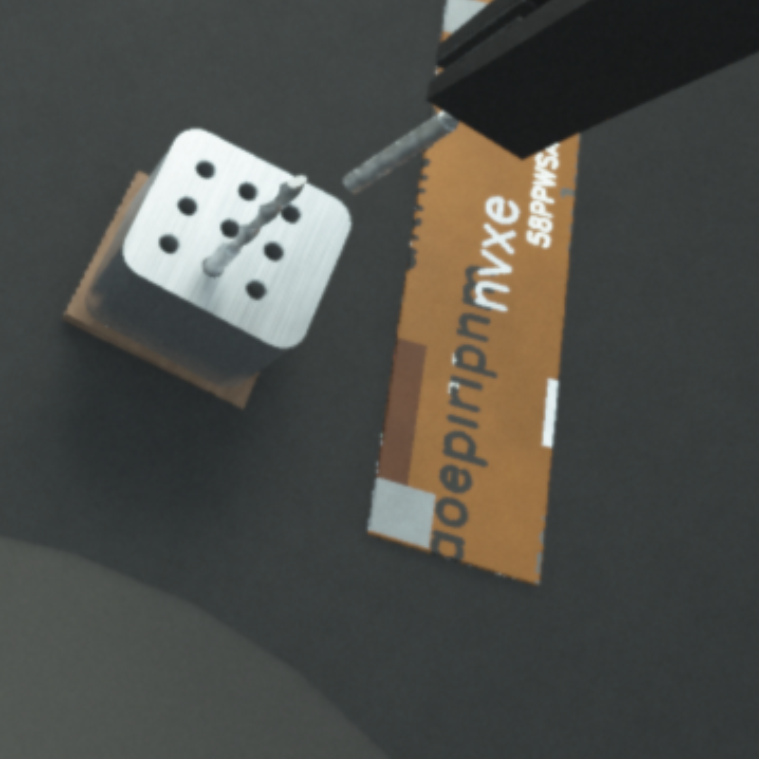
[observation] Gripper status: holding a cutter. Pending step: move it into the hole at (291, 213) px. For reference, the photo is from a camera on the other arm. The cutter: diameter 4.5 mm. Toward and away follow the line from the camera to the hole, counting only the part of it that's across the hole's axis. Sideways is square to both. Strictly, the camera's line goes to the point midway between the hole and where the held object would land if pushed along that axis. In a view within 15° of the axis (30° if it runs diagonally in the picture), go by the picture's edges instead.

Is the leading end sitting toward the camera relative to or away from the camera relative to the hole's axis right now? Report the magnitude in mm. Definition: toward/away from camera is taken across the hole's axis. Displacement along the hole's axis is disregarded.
Toward, 9.8 mm
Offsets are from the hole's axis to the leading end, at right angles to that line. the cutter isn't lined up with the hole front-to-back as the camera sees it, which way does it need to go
back, away from the camera
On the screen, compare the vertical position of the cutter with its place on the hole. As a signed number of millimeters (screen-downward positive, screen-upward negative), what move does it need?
-4.5 mm
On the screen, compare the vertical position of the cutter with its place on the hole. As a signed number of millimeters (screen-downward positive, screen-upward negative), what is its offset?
+4.5 mm
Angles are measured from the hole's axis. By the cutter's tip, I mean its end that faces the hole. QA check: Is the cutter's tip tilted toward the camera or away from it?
The tip is tilted 11° toward the camera.
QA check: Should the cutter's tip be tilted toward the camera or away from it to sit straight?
The tip should be tilted 11° away from the camera.
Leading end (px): (350, 184)
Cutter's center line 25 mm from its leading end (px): (433, 130)
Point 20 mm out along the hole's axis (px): (326, 179)
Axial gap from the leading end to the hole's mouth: 38.0 mm
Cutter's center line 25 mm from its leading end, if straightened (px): (408, 131)
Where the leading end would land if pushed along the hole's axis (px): (279, 249)
